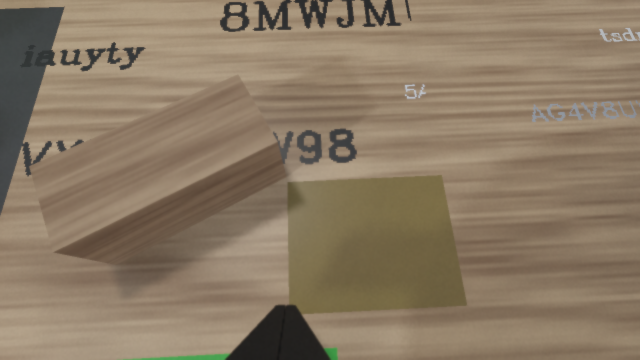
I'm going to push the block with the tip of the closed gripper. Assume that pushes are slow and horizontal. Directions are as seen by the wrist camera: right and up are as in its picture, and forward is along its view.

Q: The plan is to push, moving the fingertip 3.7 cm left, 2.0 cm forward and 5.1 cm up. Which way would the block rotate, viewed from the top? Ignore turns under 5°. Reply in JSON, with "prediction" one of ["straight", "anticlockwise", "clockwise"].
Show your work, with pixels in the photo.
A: The push goes from (286, 310) to (188, 147).
In the photo, it goes mostly up.
The center of mass is at (175, 172).
The push's line passes right of the center of mass.
Pushing up, right of the center of mass, turns it counterclockwise.
Answer: {"prediction": "anticlockwise"}

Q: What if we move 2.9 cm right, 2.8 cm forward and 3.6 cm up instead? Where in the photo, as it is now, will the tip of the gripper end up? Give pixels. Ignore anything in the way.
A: (367, 190)

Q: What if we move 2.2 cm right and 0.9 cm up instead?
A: (357, 281)
